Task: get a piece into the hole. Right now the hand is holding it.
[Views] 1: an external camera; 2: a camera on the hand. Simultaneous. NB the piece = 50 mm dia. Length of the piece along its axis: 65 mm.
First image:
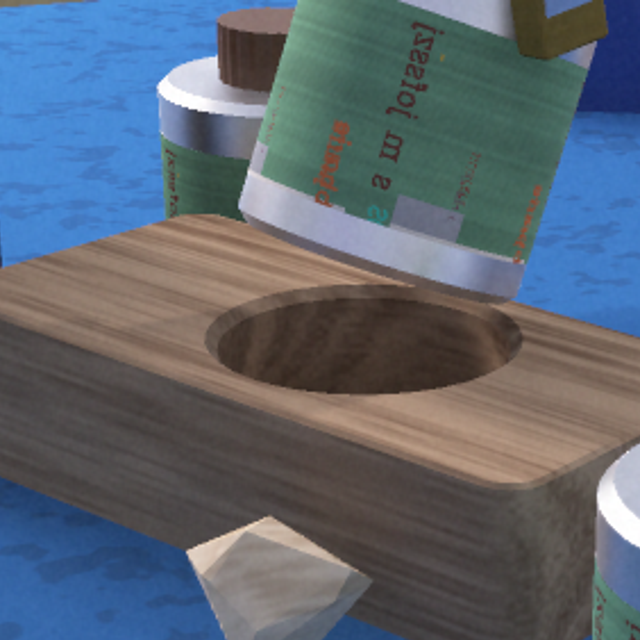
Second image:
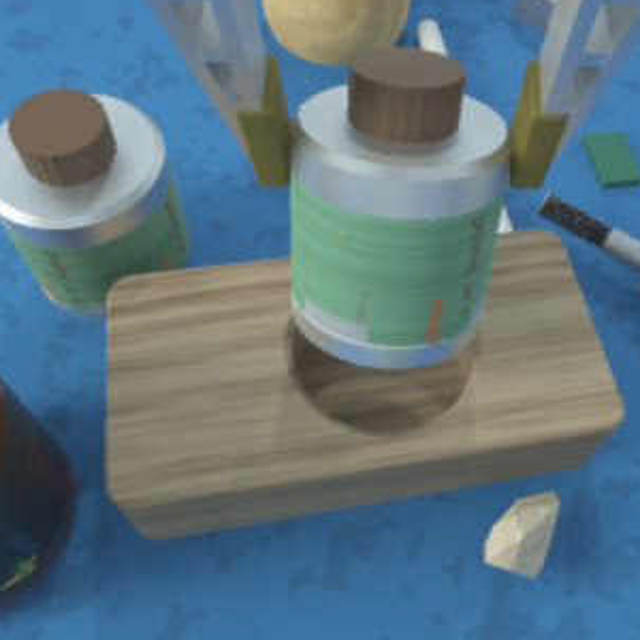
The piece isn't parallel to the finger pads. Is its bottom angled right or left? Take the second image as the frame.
left
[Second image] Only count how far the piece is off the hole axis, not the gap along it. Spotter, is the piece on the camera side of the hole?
No
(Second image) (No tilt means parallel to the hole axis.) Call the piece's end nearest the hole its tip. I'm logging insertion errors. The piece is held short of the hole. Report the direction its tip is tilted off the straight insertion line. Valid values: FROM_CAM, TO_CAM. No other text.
TO_CAM
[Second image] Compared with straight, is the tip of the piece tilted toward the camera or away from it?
The tip is tilted 22° toward the camera.
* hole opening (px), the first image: (365, 335)
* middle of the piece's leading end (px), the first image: (376, 261)
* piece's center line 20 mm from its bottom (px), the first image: (410, 150)
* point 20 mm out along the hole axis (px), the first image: (363, 225)
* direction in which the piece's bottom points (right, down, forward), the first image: [-0.32, 0.93, 0.16]
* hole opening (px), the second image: (384, 342)
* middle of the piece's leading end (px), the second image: (386, 310)
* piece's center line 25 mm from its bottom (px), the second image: (393, 229)
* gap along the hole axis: 13.0 mm
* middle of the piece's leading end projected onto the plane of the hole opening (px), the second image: (383, 333)
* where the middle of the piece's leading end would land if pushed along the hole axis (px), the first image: (377, 332)
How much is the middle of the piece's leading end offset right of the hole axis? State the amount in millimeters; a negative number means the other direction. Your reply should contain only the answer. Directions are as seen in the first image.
2.0
